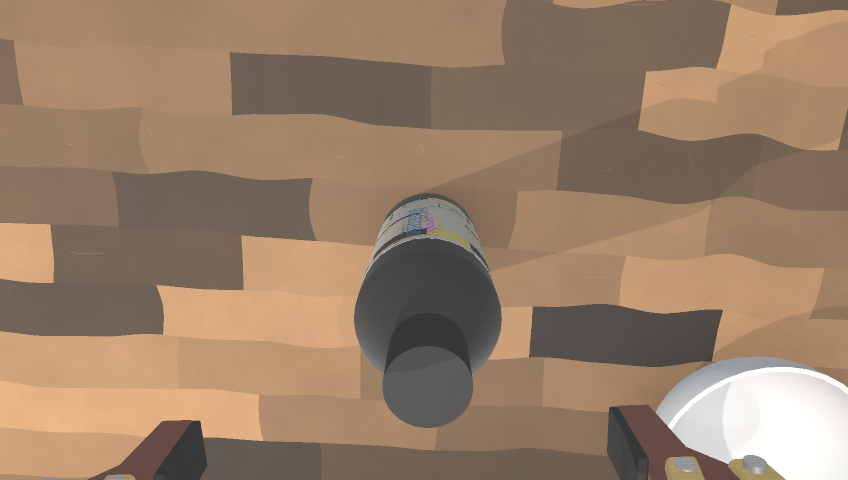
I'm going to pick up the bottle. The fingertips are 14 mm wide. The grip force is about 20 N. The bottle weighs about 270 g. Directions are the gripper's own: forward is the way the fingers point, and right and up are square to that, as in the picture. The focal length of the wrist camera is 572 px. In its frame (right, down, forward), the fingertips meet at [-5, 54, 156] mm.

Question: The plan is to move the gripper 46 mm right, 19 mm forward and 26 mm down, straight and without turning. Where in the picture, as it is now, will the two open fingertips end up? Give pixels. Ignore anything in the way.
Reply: [381, 473] and [732, 461]

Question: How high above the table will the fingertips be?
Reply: 178 mm

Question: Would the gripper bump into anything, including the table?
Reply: No

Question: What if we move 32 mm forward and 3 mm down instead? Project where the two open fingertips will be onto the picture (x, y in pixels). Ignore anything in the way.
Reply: [242, 394] and [577, 383]

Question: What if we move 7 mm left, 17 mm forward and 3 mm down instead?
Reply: [204, 418] and [566, 406]

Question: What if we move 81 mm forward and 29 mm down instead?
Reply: [286, 387] and [546, 379]

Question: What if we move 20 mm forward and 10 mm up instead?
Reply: [225, 375] and [588, 362]

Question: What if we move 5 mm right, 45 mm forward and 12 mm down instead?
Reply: [271, 395] and [581, 385]
